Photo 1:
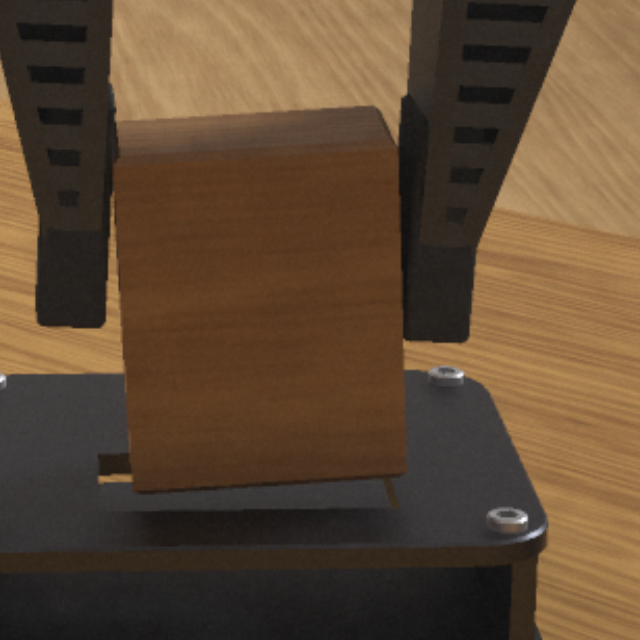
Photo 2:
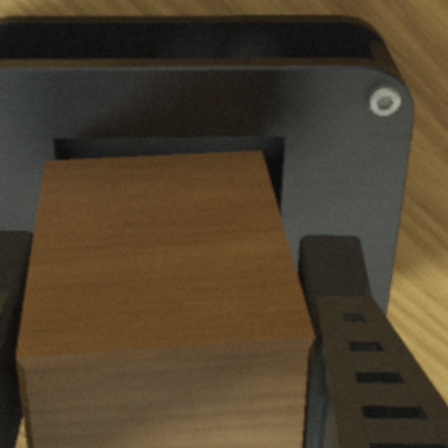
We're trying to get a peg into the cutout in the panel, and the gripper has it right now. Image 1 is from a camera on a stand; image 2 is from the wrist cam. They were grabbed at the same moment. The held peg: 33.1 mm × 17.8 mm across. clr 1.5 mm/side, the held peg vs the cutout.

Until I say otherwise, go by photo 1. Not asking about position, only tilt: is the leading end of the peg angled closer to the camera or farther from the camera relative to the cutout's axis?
farther
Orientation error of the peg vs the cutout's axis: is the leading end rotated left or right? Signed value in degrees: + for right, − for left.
3
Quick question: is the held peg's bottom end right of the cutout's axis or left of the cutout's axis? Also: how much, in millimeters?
2.4 mm right
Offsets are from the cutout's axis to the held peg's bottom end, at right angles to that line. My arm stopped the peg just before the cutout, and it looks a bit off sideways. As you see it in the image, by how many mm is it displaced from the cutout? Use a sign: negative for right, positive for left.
-2.4 mm
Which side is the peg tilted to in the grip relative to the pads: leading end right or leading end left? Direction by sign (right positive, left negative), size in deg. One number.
6
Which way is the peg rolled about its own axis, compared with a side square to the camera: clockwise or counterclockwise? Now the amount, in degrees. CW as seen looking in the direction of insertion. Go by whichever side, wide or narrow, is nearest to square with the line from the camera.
4° counterclockwise
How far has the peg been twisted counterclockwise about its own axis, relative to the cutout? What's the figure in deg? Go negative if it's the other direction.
0
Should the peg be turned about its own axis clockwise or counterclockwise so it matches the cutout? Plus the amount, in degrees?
0°
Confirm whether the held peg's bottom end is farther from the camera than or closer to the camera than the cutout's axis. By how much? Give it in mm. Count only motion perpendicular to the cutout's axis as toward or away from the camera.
0.2 mm farther
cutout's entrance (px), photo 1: (245, 480)
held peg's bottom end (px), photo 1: (264, 462)
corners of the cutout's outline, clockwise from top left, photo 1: (97, 453), (381, 450), (399, 507), (100, 511)
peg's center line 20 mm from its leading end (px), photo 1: (257, 308)
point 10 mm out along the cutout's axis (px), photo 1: (245, 403)
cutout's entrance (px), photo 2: (170, 192)
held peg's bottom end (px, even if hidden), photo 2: (155, 201)
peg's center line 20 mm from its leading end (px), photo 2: (160, 284)
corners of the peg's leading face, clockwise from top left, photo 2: (51, 162), (254, 153), (252, 237), (58, 247)
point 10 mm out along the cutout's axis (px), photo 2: (170, 231)
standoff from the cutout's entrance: 2.3 mm
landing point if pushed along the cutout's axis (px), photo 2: (155, 192)
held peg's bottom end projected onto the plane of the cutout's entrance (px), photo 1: (264, 479)
